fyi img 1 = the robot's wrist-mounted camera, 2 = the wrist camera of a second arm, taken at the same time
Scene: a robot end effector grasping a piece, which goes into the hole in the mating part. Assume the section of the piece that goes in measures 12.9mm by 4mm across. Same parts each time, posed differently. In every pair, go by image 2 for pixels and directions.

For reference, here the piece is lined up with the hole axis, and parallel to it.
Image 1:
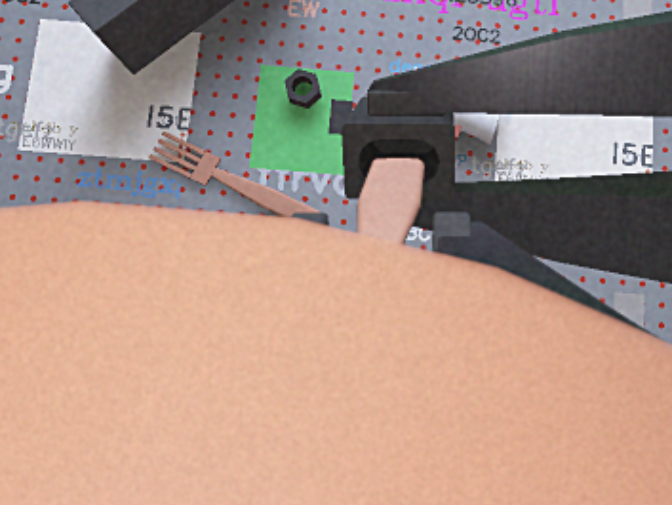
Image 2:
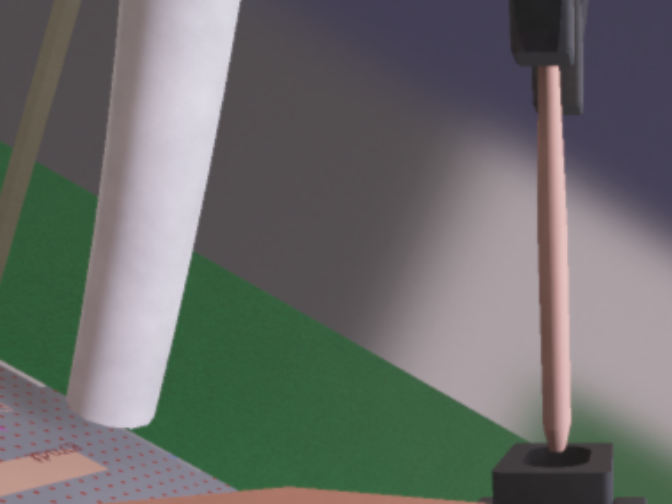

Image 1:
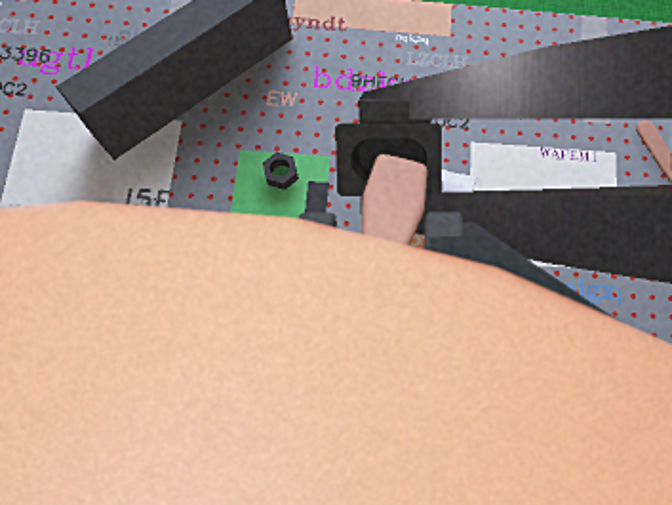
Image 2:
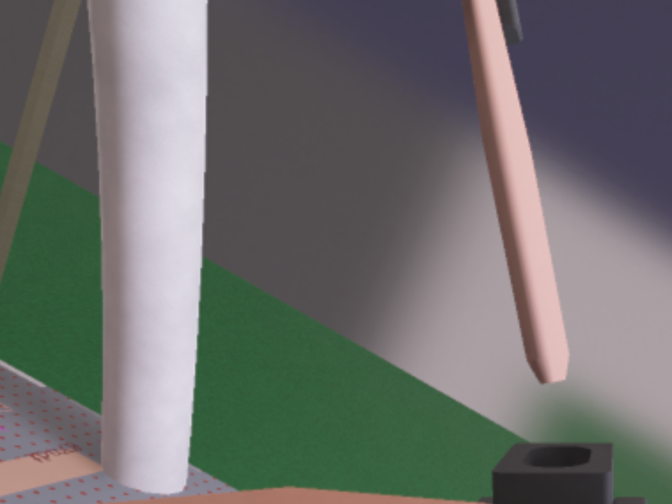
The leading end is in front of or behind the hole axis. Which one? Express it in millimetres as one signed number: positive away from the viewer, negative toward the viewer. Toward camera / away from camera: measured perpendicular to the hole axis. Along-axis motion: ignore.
-3.4
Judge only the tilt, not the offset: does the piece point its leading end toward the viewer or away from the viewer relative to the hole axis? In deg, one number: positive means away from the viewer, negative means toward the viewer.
-4

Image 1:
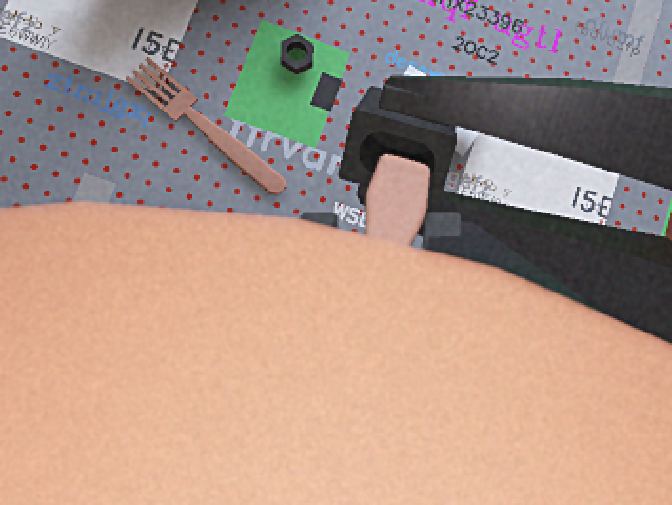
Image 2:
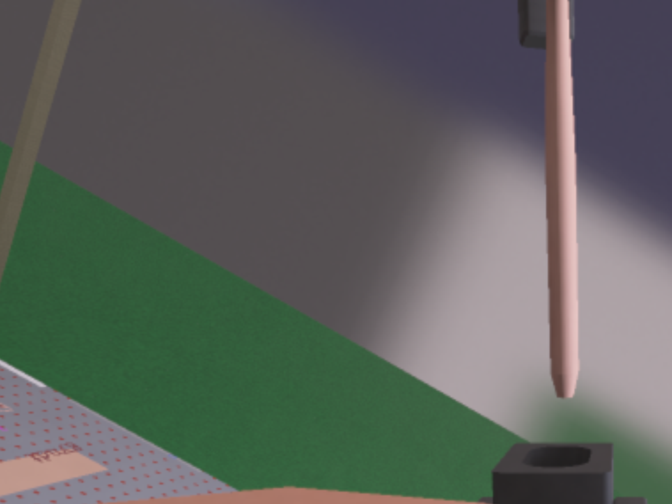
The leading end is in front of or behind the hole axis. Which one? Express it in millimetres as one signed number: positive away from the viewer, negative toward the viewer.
-2.4
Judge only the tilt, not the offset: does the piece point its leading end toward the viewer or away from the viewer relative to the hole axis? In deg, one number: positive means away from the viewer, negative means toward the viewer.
0

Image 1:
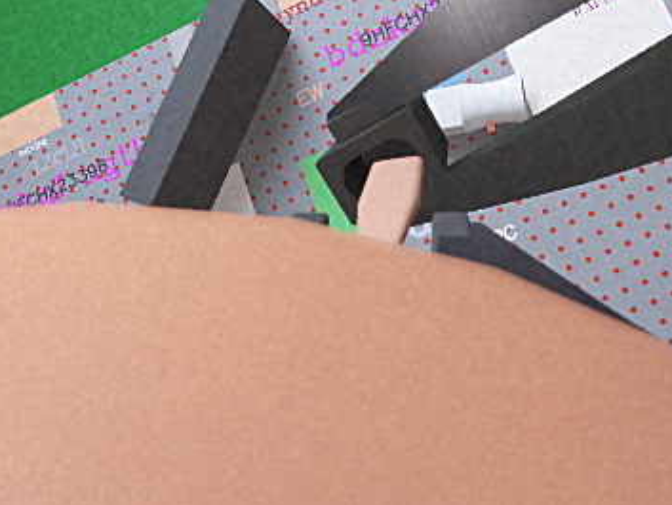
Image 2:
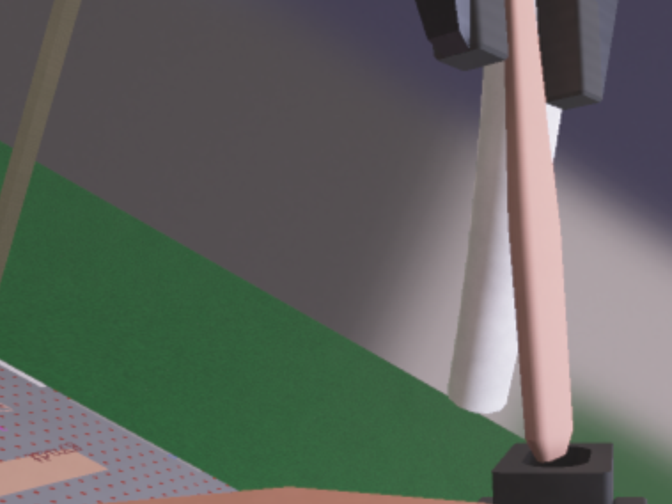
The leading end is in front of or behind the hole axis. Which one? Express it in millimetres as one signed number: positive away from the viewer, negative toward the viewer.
-4.7

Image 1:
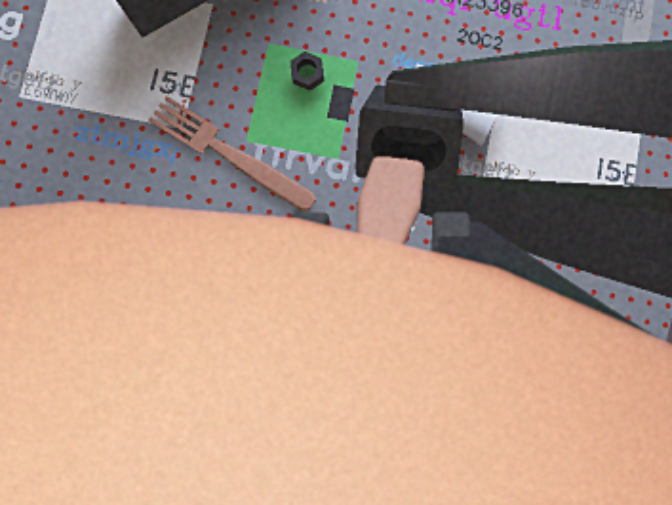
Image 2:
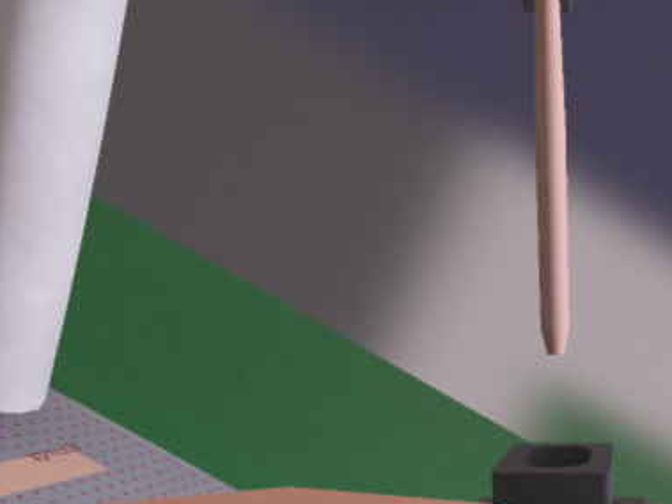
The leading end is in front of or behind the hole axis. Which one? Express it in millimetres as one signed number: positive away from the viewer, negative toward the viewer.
+1.8
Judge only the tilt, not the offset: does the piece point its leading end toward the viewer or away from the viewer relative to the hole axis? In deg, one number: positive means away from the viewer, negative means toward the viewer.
0
